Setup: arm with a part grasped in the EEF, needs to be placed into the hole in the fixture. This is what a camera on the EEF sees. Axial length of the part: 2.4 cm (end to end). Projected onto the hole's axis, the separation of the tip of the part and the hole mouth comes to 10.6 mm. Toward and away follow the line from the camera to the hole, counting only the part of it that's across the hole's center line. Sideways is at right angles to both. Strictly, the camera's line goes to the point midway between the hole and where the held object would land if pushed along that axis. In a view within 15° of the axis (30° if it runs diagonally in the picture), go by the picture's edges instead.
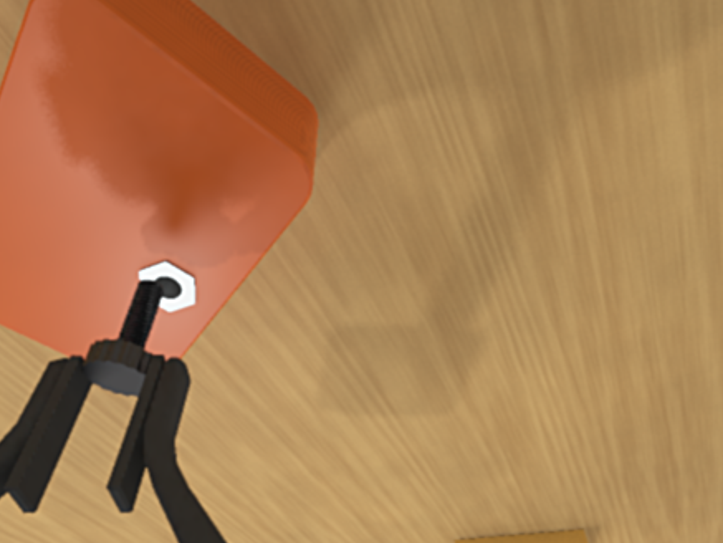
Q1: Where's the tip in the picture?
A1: [151, 286]
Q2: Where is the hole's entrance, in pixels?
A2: [167, 287]
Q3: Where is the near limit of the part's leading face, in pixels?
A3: [154, 279]
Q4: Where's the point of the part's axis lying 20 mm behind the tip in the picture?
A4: [124, 361]
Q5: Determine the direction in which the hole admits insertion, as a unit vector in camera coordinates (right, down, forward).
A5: [0.00, -0.72, 0.69]
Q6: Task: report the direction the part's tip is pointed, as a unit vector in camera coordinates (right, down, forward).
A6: [0.11, -0.87, 0.48]
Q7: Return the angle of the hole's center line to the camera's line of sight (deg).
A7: 39°
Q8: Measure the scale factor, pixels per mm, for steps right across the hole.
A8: 4.3
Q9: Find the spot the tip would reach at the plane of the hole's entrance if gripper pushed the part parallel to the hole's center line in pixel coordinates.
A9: [162, 260]
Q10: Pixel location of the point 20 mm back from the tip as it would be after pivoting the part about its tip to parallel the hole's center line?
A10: [127, 345]
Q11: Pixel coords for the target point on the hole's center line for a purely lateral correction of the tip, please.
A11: [157, 314]
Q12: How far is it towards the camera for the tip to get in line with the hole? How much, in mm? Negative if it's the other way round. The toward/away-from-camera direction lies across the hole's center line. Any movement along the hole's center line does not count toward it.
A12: -7.0
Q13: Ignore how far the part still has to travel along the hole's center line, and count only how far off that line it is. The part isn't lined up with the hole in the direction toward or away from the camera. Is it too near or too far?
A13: Too near
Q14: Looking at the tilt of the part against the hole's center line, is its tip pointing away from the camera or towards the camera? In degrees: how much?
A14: Towards, 16°
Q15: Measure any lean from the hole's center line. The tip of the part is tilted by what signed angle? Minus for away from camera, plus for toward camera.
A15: +16°
